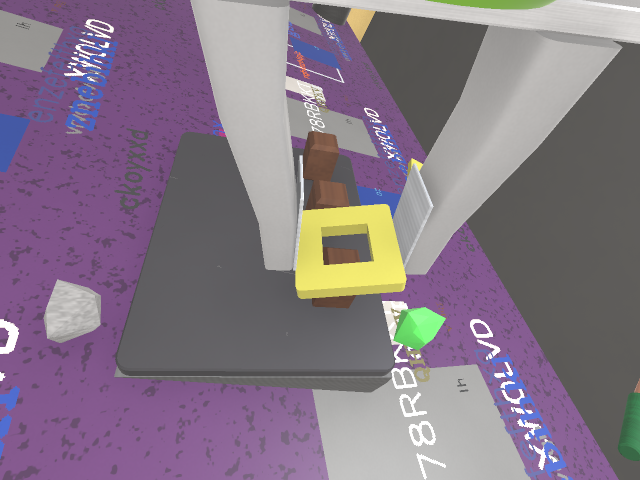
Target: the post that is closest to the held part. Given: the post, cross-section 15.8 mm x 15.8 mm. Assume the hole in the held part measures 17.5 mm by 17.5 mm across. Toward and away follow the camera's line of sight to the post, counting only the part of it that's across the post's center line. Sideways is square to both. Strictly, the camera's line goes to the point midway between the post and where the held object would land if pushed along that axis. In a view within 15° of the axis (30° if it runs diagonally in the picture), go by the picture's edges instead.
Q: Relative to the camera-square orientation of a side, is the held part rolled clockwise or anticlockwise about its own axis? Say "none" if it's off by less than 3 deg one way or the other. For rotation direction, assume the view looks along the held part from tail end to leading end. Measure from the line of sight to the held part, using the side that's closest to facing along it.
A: Anticlockwise

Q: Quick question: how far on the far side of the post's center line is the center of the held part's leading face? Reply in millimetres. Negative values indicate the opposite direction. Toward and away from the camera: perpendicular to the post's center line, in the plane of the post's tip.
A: -1.7

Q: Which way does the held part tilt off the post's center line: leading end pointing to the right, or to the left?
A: Right

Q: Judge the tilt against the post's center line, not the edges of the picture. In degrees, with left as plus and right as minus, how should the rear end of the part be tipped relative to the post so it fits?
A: -15°

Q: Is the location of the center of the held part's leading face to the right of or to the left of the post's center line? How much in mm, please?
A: 0.3 mm left

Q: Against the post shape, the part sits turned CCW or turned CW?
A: CW

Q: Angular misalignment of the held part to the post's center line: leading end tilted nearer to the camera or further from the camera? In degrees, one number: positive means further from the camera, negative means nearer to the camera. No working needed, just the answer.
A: 8

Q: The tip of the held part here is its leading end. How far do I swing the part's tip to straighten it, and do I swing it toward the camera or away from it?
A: 8°, toward the camera
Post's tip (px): (343, 260)
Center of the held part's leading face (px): (346, 252)
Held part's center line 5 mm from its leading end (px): (346, 244)
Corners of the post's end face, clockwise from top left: (327, 247), (355, 250), (360, 274), (330, 272)
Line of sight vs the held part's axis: 37 deg
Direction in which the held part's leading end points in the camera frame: [0.07, 0.64, 0.77]
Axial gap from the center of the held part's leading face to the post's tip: 6.7 mm
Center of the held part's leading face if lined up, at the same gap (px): (348, 250)
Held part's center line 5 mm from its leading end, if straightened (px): (350, 244)
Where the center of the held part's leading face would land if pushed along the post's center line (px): (341, 263)
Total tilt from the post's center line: 17 deg
